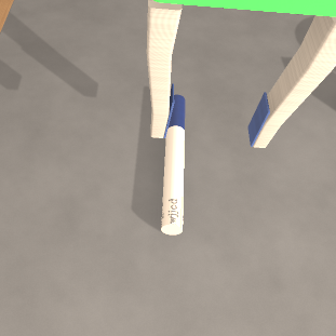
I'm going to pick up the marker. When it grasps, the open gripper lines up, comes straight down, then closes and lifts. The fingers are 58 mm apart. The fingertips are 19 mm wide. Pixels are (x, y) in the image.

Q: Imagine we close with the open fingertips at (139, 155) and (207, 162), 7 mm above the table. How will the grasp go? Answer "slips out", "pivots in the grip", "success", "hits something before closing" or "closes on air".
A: success
